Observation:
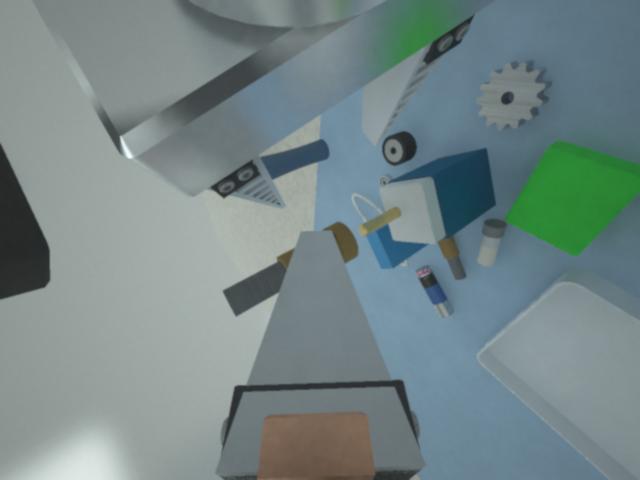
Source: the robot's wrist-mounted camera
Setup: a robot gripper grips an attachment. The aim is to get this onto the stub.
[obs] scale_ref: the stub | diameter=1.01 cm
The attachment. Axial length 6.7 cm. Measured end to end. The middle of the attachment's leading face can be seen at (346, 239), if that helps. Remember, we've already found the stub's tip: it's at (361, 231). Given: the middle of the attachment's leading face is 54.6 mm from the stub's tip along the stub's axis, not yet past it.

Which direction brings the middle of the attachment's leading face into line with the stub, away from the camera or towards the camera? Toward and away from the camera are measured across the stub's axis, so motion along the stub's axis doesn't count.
away

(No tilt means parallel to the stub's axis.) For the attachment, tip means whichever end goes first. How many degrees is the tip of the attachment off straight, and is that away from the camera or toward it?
6.2°, toward the camera

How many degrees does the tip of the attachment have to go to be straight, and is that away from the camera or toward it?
6.2°, away from the camera

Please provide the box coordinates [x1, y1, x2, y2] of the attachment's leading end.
[334, 221, 358, 257]

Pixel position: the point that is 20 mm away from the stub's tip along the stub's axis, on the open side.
(343, 241)

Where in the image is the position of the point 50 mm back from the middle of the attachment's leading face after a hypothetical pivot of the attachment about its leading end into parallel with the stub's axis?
(264, 285)

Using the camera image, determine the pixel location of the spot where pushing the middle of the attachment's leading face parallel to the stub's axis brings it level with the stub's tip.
(411, 203)
